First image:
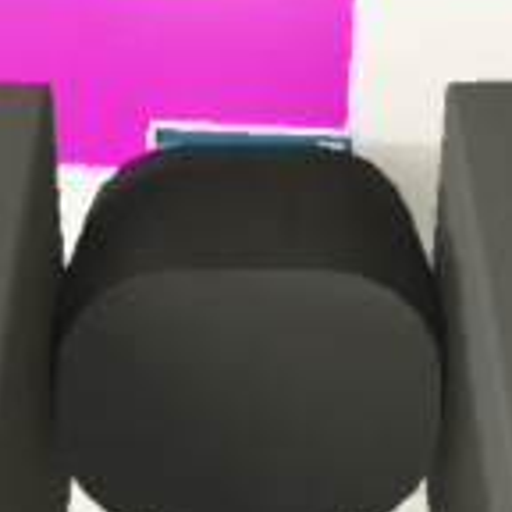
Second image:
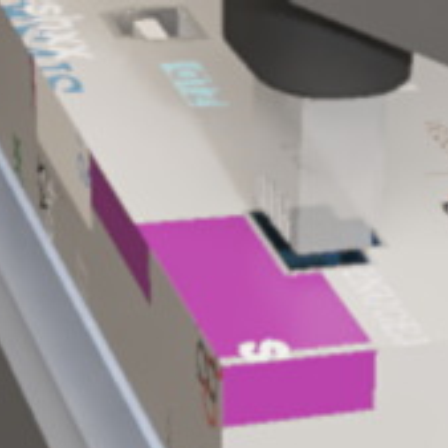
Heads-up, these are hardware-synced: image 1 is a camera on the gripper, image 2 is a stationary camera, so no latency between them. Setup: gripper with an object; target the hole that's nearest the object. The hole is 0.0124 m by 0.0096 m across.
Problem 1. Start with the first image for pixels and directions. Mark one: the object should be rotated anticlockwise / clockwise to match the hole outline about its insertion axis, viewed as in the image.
clockwise
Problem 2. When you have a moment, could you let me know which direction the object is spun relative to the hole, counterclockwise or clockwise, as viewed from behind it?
Counterclockwise
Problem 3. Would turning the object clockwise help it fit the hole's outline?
Yes.
